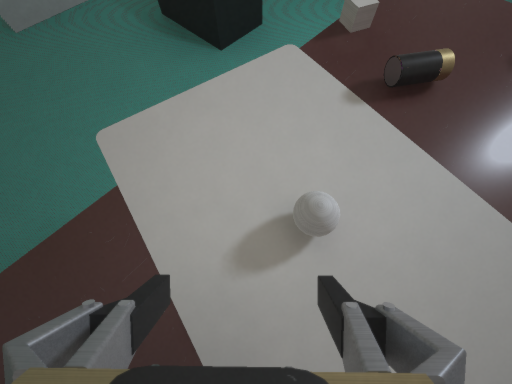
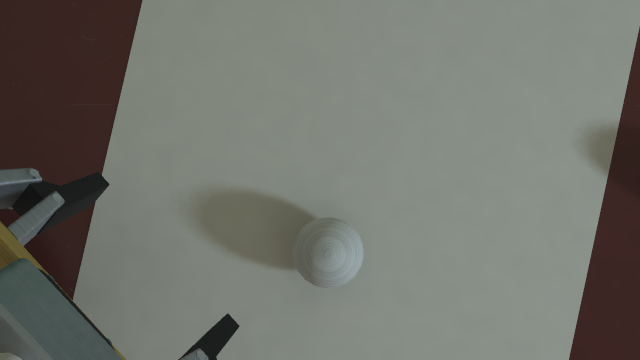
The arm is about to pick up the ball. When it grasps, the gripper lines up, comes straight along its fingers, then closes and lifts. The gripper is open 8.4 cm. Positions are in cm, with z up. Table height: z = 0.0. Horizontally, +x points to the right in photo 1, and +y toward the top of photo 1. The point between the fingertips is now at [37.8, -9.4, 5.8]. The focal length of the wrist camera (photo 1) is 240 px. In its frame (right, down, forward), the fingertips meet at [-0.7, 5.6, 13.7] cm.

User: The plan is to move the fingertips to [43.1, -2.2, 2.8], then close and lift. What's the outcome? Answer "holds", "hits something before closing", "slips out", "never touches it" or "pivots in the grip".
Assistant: holds
